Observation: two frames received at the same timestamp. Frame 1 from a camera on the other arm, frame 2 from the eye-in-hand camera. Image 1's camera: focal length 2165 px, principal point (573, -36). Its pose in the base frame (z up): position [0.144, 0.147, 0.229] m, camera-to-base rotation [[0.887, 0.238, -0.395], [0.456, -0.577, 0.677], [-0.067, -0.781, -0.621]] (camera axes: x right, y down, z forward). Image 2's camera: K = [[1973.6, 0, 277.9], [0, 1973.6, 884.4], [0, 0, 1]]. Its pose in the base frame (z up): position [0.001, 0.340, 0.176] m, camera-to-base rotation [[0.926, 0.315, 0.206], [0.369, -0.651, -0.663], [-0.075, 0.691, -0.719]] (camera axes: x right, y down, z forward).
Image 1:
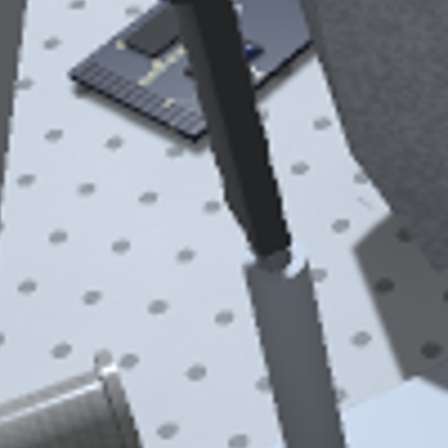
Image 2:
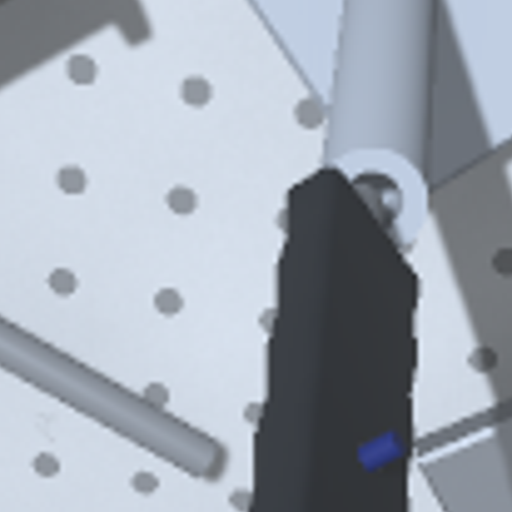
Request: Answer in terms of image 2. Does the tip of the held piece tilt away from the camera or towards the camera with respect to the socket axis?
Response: towards
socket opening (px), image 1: (274, 258)
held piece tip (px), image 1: (265, 246)
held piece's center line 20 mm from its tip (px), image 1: (235, 131)
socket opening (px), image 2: (372, 202)
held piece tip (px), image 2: (357, 207)
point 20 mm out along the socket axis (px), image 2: (358, 346)
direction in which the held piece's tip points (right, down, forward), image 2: [0.07, -0.74, 0.66]
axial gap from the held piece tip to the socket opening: 2 mm
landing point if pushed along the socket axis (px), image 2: (358, 196)
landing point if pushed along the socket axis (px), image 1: (267, 255)
